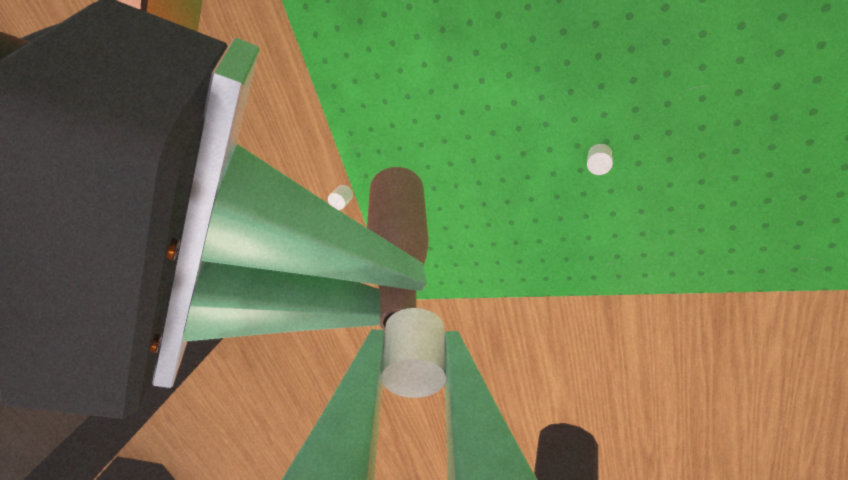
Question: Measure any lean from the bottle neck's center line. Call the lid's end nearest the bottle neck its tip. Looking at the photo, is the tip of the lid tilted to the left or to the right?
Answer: To the right.

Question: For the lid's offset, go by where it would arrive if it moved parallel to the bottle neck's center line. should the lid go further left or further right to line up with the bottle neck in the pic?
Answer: further left
